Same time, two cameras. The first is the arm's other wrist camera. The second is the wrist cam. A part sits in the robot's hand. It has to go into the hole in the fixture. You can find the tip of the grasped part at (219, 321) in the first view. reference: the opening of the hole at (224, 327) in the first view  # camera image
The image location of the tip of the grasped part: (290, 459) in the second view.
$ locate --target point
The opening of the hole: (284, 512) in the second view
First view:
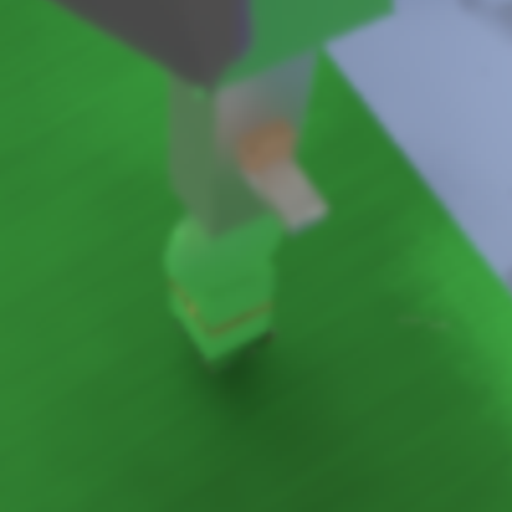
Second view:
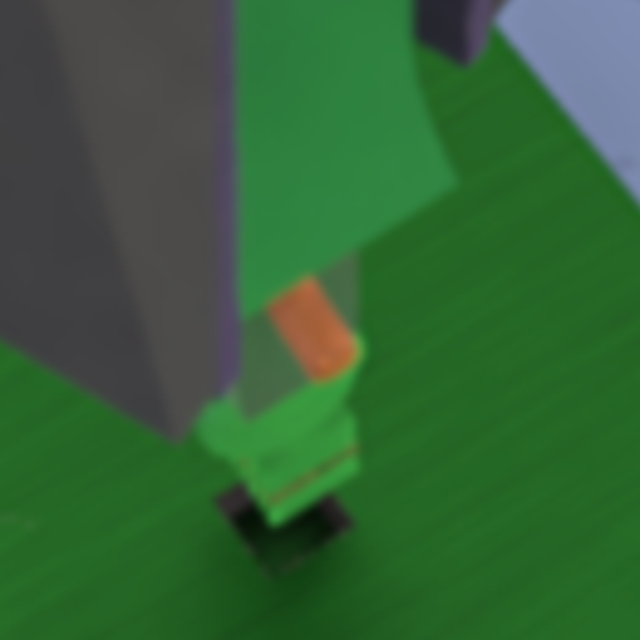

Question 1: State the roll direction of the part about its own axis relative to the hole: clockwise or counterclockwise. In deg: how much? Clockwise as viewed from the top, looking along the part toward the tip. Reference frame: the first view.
2.3° clockwise
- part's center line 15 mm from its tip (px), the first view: (228, 204)
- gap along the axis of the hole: 3.8 mm
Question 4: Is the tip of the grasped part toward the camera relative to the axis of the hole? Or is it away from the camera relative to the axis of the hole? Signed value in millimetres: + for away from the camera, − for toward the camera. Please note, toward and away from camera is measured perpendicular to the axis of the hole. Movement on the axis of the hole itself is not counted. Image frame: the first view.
-1.2
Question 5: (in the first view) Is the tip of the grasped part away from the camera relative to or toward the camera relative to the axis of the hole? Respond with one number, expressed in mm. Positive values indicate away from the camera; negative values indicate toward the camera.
-1.2
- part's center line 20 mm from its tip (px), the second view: (266, 313)
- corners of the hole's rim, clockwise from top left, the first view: (175, 318), (234, 281), (273, 335), (214, 372)
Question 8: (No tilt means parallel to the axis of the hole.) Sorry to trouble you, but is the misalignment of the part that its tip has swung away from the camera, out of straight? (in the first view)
No
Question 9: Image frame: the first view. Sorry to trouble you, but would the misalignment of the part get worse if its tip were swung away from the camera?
No
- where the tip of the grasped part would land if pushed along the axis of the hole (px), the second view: (289, 493)
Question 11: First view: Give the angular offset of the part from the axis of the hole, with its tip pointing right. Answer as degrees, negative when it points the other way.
-4.5
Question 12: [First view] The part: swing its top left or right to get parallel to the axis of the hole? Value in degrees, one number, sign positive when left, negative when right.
4.5
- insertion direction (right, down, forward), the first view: [0.01, 0.24, 0.97]
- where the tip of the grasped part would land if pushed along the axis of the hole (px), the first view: (220, 340)
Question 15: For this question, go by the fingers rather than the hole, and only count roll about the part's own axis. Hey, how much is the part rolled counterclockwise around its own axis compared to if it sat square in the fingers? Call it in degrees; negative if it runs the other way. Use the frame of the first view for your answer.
-24.8
